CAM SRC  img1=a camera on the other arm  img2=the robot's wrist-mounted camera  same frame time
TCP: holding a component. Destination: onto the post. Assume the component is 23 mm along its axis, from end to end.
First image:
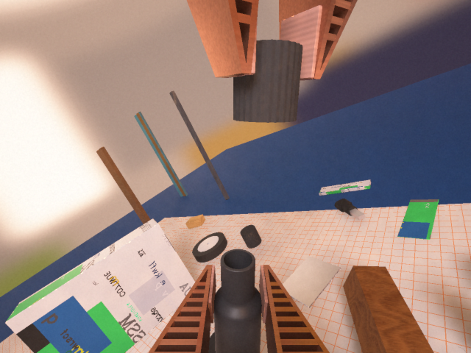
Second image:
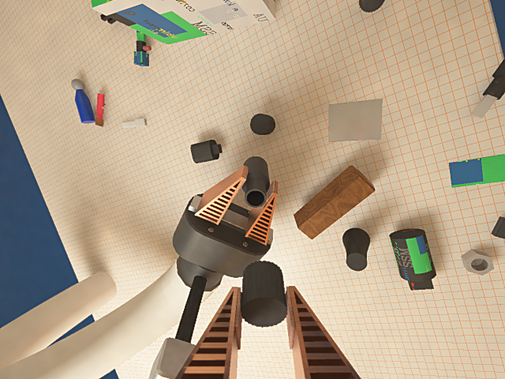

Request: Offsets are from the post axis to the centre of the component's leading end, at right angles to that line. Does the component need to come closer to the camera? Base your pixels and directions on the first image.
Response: No.
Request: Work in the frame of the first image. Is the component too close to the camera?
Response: Yes.
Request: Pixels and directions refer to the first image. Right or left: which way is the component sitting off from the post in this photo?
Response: right
